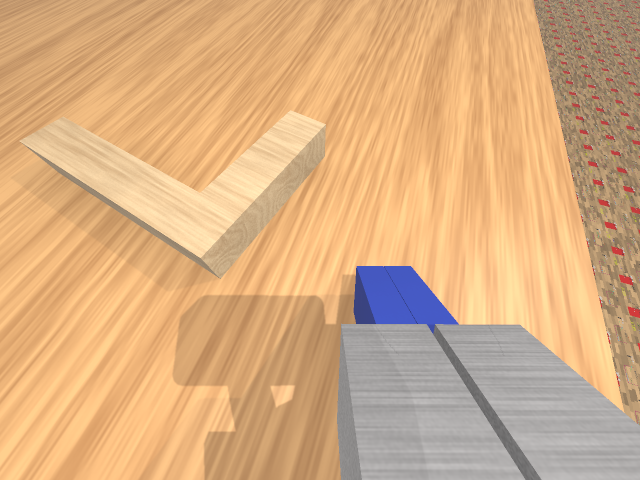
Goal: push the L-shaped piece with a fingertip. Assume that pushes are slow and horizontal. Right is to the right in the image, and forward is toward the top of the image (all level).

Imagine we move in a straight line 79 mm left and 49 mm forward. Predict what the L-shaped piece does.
It slides along with almost no turn.

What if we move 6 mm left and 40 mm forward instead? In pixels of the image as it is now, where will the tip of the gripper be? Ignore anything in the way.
[361, 217]

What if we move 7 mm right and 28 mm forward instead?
[387, 236]

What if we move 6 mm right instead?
[394, 287]

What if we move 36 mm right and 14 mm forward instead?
[448, 260]

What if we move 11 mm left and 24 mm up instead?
[365, 267]

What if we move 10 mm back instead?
[382, 309]

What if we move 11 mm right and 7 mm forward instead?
[401, 273]
